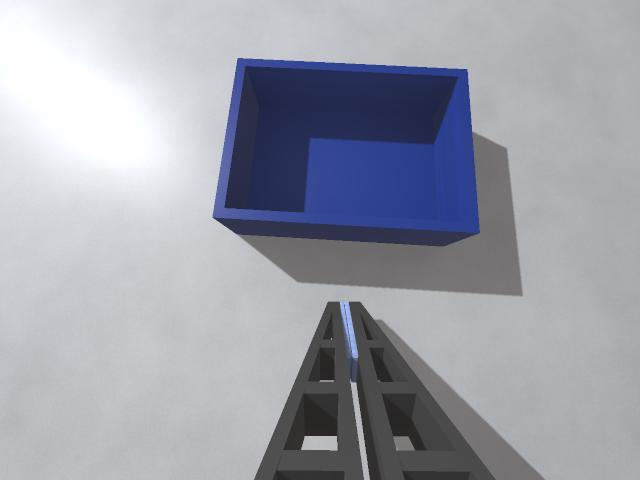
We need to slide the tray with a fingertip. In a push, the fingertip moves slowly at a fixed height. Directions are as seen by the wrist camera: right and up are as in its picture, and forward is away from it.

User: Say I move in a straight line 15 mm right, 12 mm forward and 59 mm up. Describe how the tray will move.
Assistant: It slides, and turns counterclockwise by about 15° (seen from above).

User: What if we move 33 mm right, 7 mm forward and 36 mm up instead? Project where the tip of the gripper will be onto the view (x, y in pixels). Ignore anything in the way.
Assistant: (414, 228)
